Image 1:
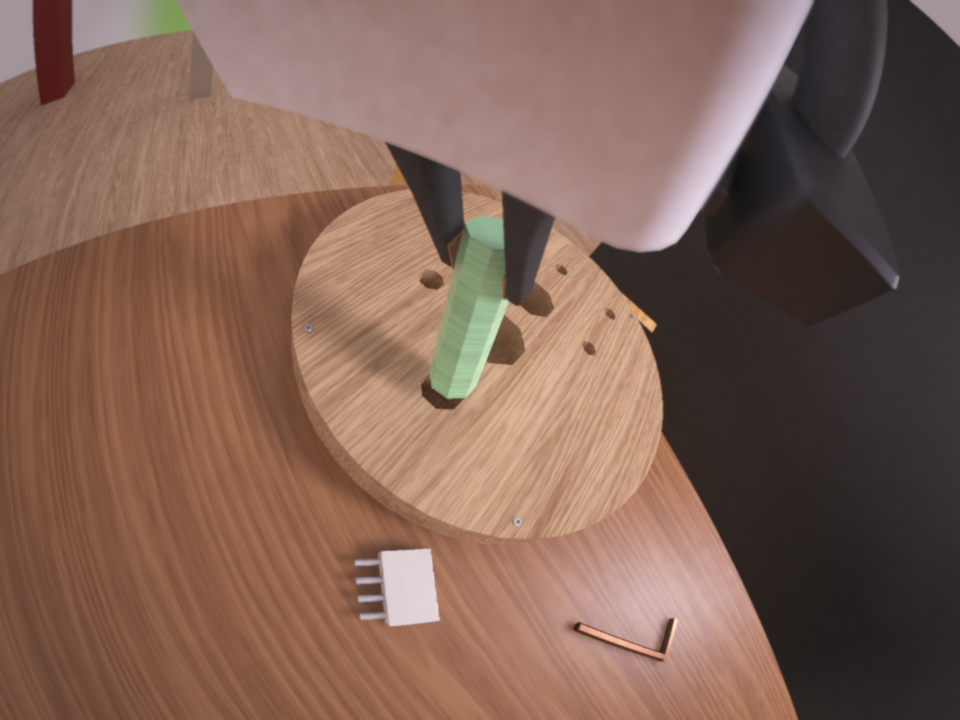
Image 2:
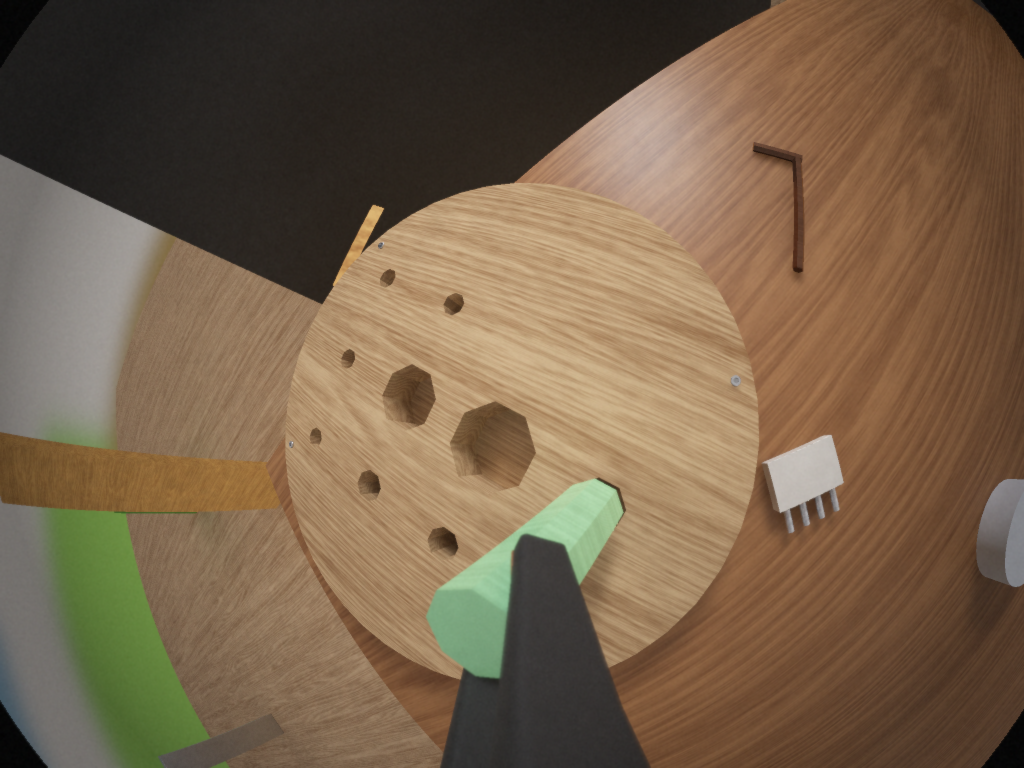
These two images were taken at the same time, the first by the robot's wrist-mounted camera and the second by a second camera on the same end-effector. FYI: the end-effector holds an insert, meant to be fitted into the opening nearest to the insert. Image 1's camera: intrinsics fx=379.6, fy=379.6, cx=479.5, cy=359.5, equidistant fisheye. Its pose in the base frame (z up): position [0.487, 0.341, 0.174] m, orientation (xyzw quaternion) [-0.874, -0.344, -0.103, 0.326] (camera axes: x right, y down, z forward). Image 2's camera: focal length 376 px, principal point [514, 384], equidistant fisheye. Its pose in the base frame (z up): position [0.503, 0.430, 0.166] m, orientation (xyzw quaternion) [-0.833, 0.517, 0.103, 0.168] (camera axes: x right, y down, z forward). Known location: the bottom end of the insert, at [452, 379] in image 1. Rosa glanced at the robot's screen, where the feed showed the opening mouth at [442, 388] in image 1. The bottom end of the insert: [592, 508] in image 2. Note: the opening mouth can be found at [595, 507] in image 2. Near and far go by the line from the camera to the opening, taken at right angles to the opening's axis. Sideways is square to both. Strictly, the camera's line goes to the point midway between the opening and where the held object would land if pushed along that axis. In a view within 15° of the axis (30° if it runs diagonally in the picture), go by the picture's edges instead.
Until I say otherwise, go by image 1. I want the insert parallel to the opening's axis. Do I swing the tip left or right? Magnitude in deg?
Left, 13°
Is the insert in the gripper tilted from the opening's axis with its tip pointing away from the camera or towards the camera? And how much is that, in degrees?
Towards, 3°
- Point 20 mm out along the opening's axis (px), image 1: [458, 367]
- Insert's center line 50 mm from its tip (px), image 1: [479, 292]
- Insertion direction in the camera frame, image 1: [-0.41, 0.50, 0.77]
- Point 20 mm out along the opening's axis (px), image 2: [587, 516]
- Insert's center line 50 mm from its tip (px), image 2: [532, 577]
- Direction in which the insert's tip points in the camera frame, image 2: [0.45, -0.03, 0.89]
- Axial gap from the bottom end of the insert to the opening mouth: 10.6 mm
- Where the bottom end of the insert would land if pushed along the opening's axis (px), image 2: [596, 504]
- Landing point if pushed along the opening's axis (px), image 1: [444, 390]
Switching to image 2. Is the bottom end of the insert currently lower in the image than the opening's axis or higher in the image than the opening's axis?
Higher
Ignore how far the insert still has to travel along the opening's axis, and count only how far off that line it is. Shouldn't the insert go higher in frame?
No
